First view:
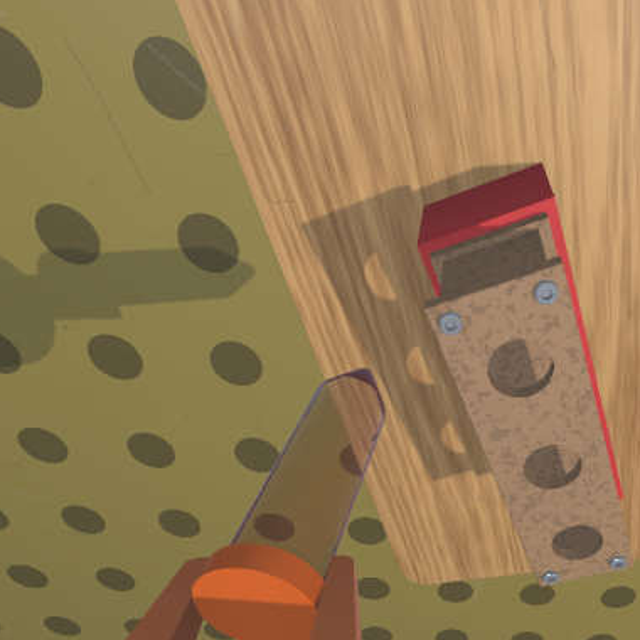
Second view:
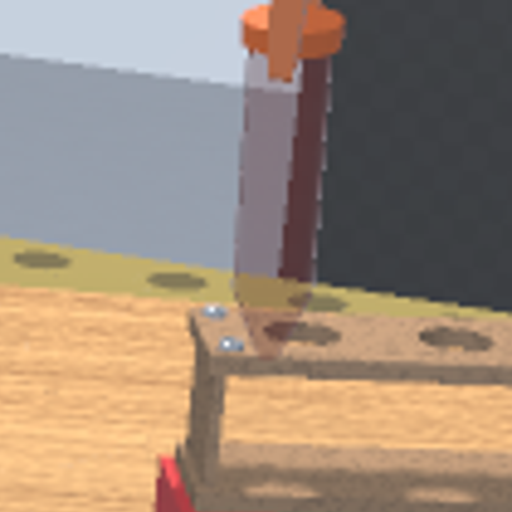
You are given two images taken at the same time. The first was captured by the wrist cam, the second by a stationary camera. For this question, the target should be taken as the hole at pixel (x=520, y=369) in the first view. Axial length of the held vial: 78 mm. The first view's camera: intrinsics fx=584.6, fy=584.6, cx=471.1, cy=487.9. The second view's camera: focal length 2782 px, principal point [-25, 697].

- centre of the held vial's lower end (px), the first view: [364, 375]
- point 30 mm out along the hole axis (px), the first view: [529, 434]
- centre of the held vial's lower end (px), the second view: [267, 357]
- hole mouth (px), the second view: [302, 333]
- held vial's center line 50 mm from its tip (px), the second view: [283, 143]
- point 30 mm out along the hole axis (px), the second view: [316, 211]
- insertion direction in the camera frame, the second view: [-0.06, 0.90, 0.42]
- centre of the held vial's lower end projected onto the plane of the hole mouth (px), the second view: [264, 384]
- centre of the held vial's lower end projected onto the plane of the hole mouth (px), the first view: [367, 362]
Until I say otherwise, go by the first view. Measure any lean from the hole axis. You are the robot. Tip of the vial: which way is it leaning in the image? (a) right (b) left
a
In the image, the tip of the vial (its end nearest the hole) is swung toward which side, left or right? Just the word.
right
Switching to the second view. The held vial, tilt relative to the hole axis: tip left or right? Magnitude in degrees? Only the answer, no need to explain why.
right, 2°
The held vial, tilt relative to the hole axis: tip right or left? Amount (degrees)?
right, 2°
